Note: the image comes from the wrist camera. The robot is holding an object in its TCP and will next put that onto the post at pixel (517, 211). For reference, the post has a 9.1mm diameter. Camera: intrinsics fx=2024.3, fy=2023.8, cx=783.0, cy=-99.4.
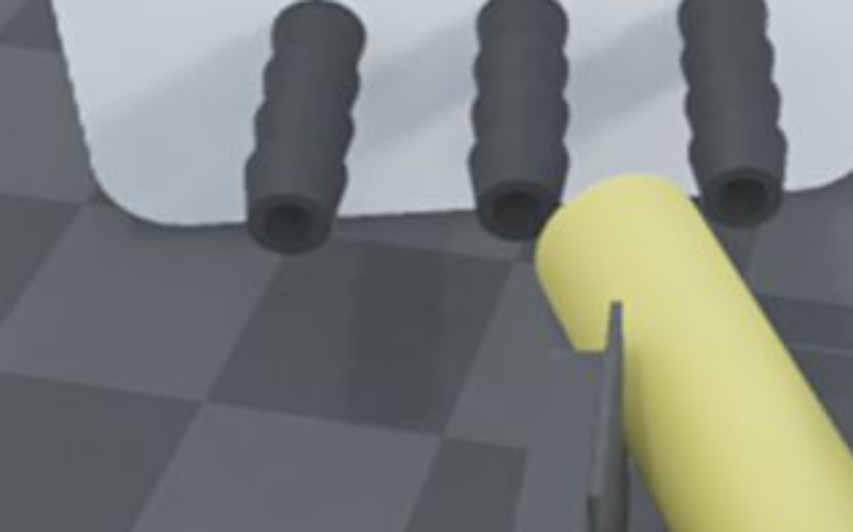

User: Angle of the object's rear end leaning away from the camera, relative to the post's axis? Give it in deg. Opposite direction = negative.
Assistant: -1
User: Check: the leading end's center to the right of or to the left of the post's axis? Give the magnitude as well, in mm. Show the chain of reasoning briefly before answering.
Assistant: Leading end at (614, 238), post at (517, 211)
Gap along the axis ≈ 11.5 mm
Pushed straight on, it lands at (611, 144)
Its miss has a component of 93.6 px to the right
Scale that way ≈ 11.82 px/mm
Offset = 93.6 / 11.82 = 7.9 mm
So: right, 7.9 mm
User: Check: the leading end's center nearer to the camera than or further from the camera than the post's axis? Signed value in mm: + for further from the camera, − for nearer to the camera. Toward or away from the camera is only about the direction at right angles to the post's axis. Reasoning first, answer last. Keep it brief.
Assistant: Leading end at (614, 238), post at (517, 211)
Gap along the axis ≈ 11.5 mm
Pushed straight on, it lands at (611, 144)
Its miss has a component of 65.4 px nearer to the camera
Scale that way ≈ 8.9 px/mm
Offset = 65.4 / 8.9 = 7.3 mm
So: -7.3
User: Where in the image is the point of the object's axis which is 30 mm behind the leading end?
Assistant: (772, 513)
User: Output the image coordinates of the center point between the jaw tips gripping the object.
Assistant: (770, 402)
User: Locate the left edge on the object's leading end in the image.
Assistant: (534, 259)
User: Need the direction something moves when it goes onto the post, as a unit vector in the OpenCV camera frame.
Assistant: [-0.09, -0.55, 0.83]
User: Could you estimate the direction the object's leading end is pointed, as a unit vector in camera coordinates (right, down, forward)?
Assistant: [-0.42, -0.50, 0.76]
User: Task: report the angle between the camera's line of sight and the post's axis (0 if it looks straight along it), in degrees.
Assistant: 42 deg
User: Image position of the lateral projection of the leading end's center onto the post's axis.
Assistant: (515, 307)
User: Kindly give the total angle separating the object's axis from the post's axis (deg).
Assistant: 20 deg
